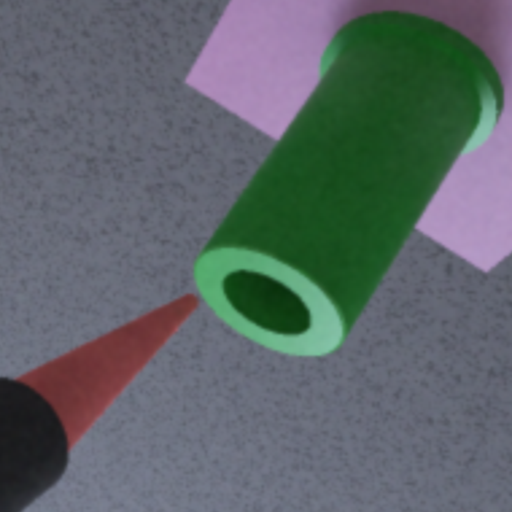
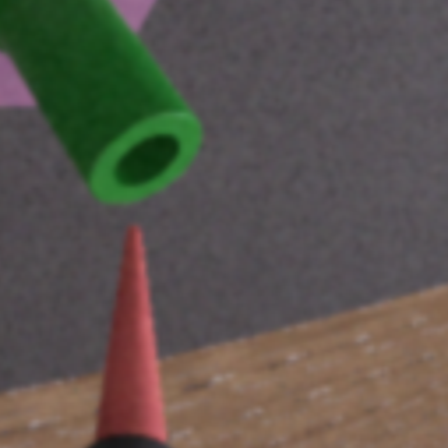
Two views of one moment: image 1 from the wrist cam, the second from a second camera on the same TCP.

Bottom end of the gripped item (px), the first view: [191, 301]
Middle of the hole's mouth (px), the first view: [266, 303]
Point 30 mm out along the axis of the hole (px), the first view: [154, 473]
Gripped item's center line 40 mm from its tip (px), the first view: [26, 426]
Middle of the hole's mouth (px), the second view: [147, 160]
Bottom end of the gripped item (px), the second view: [133, 229]
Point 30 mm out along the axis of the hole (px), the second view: [237, 293]
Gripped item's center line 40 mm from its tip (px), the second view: [130, 442]
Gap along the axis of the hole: 7.9 mm
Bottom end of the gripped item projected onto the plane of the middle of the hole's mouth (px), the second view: [111, 196]
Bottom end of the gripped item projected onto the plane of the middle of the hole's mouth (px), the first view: [220, 258]

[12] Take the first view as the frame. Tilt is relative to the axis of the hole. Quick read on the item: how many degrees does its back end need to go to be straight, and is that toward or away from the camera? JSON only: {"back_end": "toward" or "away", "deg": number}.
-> {"back_end": "away", "deg": 27}

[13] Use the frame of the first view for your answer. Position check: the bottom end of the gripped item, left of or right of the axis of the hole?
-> Left

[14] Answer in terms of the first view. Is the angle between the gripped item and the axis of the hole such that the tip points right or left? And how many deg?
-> Right, 10°

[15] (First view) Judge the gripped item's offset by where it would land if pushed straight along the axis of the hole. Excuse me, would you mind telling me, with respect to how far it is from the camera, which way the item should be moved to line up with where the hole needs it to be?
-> Farther from the camera

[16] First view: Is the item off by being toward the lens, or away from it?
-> Toward the lens, 3.7 mm.
